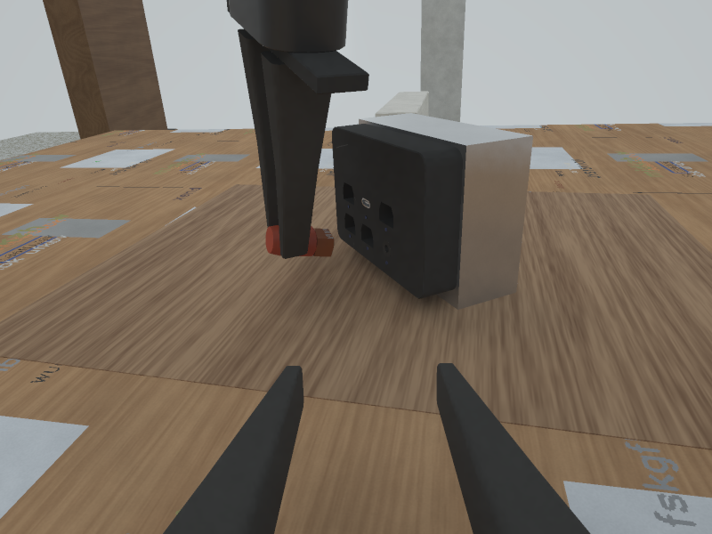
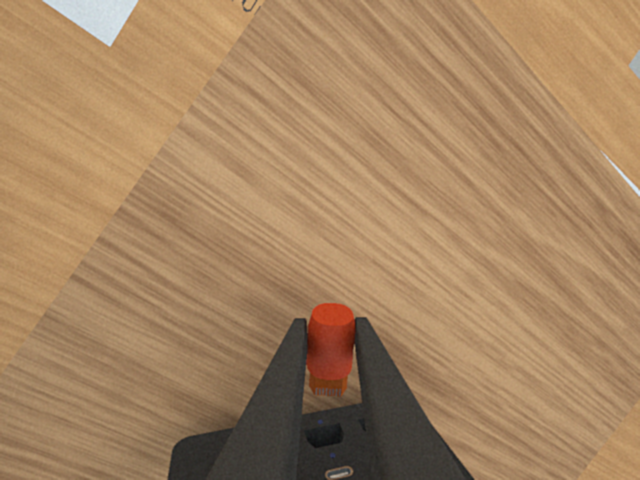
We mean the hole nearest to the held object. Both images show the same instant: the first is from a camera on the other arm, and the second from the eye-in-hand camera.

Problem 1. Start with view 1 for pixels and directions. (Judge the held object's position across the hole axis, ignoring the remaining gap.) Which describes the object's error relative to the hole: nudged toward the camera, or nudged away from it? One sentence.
It's nudged away from the camera.
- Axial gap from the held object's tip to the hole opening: 23.1 mm
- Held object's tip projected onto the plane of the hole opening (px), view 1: (365, 233)
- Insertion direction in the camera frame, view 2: [0.03, 0.97, 0.23]
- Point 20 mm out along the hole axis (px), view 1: (335, 241)
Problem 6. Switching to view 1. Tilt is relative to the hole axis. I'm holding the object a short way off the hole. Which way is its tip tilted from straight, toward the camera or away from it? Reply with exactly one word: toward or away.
away
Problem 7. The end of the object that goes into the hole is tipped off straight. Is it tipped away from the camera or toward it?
away
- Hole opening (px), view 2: (325, 435)
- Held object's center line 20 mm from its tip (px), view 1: (295, 240)
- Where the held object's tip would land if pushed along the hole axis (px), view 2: (329, 435)
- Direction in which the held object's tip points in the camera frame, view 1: [0.89, 0.00, 0.45]
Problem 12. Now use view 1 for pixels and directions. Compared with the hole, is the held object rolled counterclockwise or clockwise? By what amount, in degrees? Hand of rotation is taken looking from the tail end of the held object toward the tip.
15 degrees clockwise
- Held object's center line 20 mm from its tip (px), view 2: (330, 346)
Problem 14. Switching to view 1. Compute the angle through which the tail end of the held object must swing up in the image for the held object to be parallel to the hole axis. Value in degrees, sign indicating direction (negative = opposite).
-12
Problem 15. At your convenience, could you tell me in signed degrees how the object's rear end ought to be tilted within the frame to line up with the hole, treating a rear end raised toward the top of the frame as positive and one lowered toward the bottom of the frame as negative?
-12°
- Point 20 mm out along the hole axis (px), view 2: (324, 392)
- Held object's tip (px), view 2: (327, 385)
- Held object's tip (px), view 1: (329, 241)
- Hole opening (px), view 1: (366, 235)
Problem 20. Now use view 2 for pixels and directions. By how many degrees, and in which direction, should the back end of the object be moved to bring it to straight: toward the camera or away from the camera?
12°, away from the camera
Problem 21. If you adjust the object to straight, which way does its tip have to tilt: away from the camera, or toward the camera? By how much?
Toward the camera, 12 degrees
